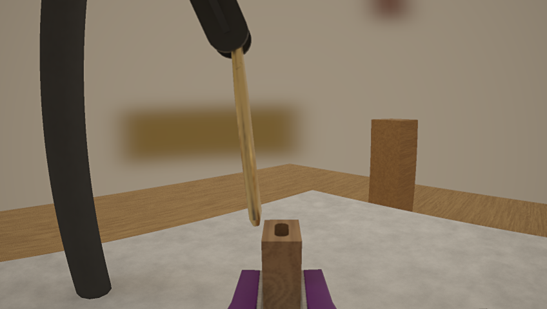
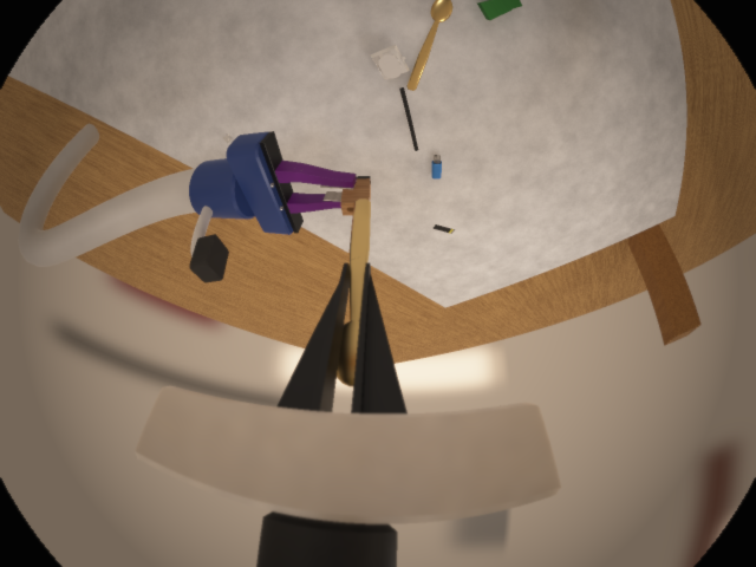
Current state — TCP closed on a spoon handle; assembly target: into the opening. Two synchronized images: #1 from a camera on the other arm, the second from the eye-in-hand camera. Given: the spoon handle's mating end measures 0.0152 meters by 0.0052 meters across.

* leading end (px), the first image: (256, 223)
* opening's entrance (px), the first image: (281, 229)
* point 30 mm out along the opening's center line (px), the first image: (281, 162)
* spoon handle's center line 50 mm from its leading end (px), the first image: (243, 114)
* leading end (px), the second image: (362, 200)
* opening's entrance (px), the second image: (355, 209)
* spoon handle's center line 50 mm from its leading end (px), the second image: (360, 240)
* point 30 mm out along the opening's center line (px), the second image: (353, 233)
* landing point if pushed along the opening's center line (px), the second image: (362, 200)
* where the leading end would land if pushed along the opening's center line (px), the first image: (256, 223)
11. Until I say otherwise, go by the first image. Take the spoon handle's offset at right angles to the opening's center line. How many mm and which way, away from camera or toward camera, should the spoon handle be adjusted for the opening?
8 mm toward the camera.
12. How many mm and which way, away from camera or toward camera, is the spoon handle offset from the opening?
8 mm away from the camera.
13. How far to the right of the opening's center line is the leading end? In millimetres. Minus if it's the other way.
-11
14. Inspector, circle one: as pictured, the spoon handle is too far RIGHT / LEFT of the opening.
Left
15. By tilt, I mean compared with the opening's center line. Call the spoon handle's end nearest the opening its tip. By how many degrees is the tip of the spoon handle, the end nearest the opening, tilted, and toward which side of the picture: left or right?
5° to the right
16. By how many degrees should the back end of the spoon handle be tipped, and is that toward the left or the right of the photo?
5°, toward the right.
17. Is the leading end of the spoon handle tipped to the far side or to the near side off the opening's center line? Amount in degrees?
near side, 1 degree
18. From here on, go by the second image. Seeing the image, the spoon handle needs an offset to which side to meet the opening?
The left
